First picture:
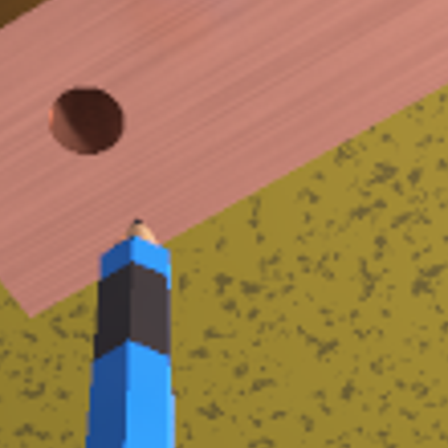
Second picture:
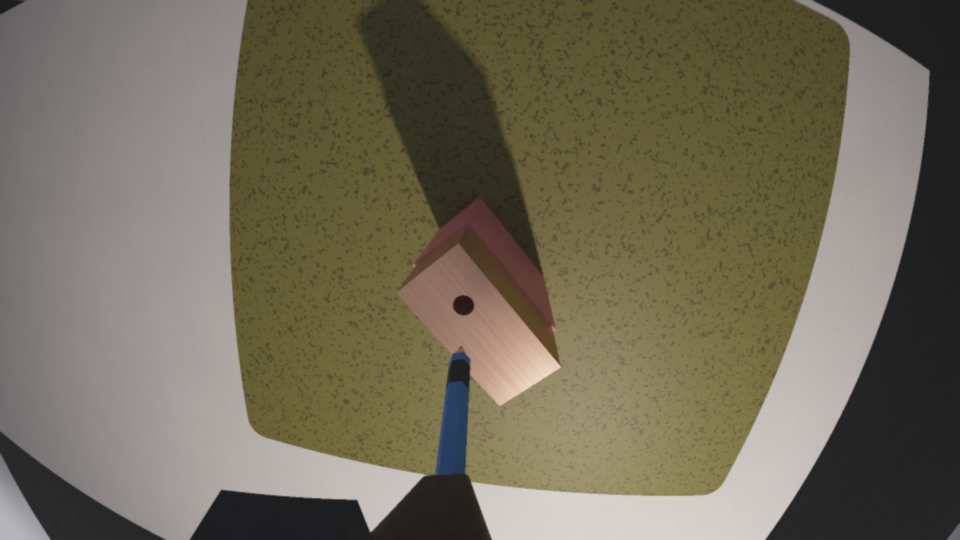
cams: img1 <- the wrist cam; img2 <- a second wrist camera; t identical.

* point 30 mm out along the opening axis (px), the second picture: [454, 337]
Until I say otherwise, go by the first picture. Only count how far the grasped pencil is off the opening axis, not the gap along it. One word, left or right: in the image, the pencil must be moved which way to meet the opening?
left
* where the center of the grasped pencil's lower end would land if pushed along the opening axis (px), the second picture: [466, 321]
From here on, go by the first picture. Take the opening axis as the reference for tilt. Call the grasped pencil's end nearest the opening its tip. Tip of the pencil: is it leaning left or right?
Left.
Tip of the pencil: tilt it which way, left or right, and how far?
2° to the right
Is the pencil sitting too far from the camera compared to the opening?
No
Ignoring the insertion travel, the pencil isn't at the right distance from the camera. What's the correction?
Move it farther from the camera.
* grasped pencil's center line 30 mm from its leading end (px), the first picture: [131, 394]
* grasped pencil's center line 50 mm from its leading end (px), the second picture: [453, 436]
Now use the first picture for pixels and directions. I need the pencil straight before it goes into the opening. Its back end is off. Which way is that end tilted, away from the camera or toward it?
Toward the camera.
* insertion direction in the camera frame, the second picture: [0.06, -0.30, 0.95]
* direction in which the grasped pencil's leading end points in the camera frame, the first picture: [-0.05, -0.30, 0.95]
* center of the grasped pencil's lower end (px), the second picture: [461, 347]
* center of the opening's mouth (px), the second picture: [463, 305]
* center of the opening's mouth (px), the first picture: [86, 121]
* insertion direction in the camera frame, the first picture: [0.00, -0.35, 0.94]
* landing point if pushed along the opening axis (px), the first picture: [150, 116]
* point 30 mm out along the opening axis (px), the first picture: [58, 265]
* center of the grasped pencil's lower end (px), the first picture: [138, 222]
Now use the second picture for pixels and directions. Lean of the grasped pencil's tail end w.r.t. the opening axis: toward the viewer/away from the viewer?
away
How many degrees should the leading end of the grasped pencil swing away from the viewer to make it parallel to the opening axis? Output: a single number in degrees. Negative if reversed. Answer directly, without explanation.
2
